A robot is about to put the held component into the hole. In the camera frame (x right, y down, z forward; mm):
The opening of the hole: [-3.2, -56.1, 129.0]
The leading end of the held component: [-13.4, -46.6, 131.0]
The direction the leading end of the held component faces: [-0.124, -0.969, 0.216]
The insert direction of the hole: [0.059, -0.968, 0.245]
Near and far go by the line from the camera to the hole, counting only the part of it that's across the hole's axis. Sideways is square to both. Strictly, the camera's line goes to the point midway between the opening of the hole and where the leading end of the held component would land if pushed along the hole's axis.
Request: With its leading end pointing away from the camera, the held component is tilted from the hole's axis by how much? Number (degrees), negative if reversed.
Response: 0
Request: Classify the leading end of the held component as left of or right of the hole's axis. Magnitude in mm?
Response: 9.1 mm left
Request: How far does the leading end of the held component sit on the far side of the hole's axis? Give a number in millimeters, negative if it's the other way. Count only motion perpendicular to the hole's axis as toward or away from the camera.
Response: 5.3
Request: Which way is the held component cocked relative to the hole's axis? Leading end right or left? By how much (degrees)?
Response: 11 degrees left
